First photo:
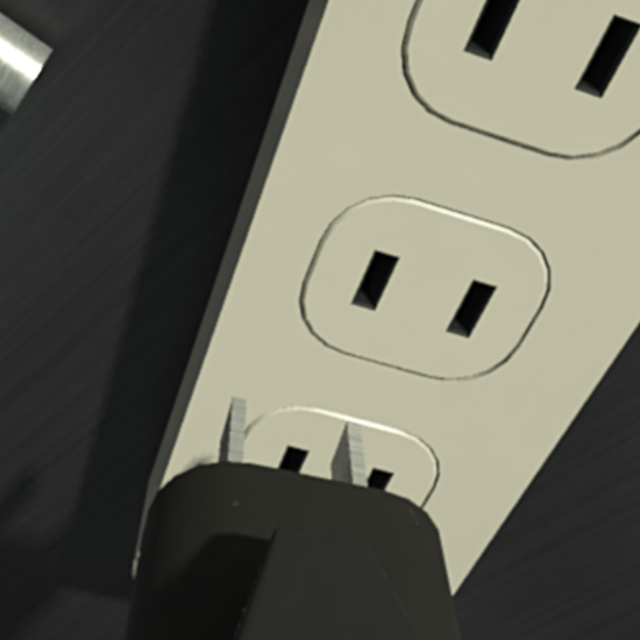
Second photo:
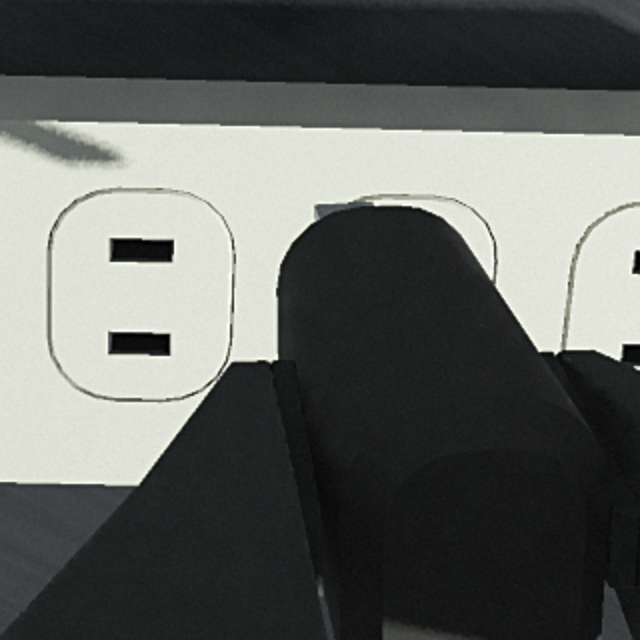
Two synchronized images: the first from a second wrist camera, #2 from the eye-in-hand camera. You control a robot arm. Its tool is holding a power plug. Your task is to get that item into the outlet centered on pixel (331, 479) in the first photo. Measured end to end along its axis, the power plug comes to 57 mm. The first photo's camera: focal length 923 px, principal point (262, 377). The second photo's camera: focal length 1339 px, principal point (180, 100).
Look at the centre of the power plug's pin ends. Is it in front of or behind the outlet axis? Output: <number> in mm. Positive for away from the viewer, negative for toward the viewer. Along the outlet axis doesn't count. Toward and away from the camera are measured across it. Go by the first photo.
-26

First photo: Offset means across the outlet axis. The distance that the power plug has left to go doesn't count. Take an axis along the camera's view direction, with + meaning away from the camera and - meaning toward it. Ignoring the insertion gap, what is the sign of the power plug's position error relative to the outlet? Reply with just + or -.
-
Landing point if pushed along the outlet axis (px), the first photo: (291, 331)

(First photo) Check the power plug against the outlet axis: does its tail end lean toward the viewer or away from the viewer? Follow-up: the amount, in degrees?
2.8° toward
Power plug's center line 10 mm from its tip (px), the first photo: (290, 490)
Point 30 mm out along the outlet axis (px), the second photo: (132, 420)
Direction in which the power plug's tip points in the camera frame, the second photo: [-0.05, -0.28, 0.96]
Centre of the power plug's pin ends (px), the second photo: (342, 263)
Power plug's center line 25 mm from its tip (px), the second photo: (389, 373)
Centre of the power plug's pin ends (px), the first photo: (289, 430)
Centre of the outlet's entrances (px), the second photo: (140, 297)
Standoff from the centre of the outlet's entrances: 19 mm
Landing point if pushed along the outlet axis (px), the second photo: (324, 199)

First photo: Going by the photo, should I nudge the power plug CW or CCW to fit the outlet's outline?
Nudge it 3.6° CW.
